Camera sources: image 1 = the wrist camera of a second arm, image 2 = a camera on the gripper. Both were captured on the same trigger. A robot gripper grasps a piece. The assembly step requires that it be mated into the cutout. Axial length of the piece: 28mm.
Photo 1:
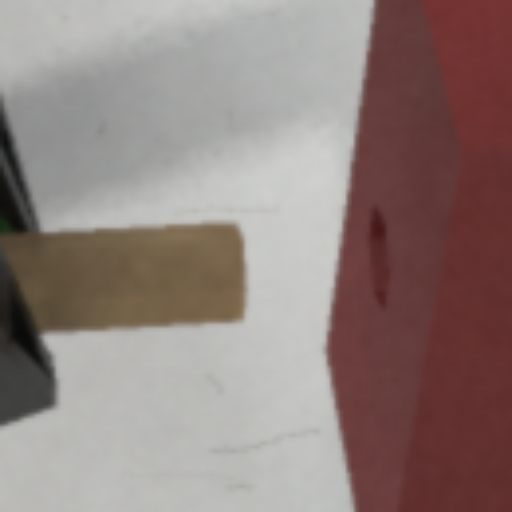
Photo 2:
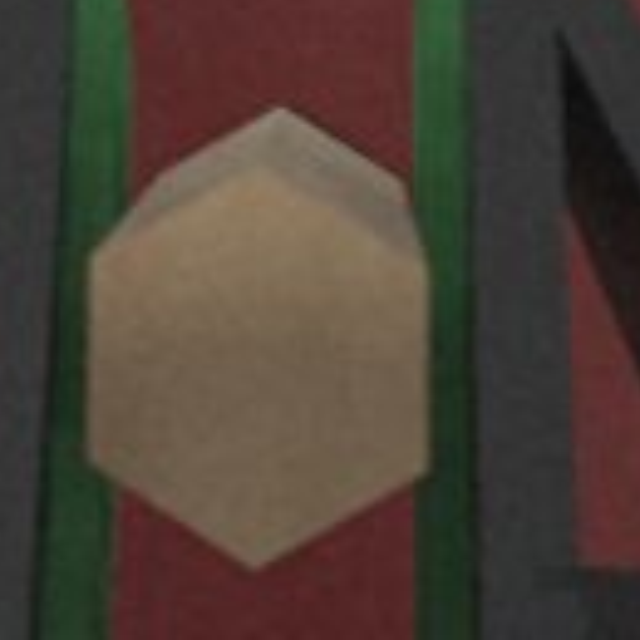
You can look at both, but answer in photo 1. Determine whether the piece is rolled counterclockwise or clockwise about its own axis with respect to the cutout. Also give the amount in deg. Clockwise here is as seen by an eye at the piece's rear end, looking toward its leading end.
0°
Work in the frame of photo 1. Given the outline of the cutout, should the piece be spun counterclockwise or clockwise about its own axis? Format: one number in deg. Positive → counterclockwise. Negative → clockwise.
0
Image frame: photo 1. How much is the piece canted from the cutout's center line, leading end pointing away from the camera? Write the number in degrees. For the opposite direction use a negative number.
0
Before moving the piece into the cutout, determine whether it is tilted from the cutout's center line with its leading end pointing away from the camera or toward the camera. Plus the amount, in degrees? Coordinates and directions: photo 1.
0°
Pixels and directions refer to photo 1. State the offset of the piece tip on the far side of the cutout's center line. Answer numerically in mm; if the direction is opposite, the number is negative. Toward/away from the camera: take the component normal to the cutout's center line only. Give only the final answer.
+0.5
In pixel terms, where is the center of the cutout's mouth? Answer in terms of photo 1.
[379, 257]
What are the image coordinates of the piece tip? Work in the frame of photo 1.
[240, 271]
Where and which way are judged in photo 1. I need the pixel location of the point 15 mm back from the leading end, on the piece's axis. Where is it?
[36, 283]
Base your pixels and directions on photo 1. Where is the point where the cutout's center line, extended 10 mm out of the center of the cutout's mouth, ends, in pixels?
[245, 265]
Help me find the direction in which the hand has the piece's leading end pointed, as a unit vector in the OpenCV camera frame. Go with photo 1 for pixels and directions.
[0.99, -0.02, 0.15]
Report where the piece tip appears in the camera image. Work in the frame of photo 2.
[280, 248]
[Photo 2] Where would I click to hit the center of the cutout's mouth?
[283, 245]
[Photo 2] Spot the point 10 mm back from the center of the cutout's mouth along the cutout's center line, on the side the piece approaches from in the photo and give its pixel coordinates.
[278, 273]
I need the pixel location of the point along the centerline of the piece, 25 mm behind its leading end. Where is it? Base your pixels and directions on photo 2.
[260, 346]
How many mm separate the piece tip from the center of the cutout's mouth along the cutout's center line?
10.4 mm
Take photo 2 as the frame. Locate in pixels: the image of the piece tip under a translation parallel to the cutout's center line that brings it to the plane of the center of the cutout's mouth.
[285, 221]
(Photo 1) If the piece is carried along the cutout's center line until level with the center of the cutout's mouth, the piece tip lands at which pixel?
[378, 262]
